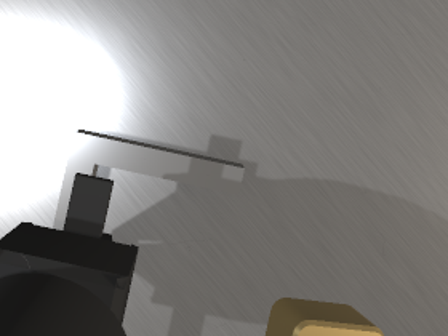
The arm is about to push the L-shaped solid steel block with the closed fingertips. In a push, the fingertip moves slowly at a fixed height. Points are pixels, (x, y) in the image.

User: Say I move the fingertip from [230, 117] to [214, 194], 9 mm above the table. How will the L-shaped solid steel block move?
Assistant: It slides, and turns clockwise by about 20° (seen from above).
